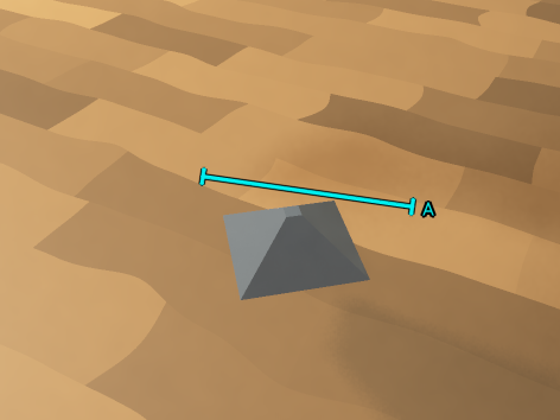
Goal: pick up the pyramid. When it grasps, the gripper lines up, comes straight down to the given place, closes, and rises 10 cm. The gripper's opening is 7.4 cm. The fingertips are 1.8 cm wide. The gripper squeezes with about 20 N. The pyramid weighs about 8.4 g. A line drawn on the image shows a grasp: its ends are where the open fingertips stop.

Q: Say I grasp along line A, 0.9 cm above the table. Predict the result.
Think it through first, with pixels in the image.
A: Open fingertips: (202, 176) and (412, 206)
Way in: clear.
The fingers overlap it by 0.2 cm from their tips.
They meet a corner or a slope.
That's too steep for friction to hold.
Answer: It slips out of the fingers as they lift.
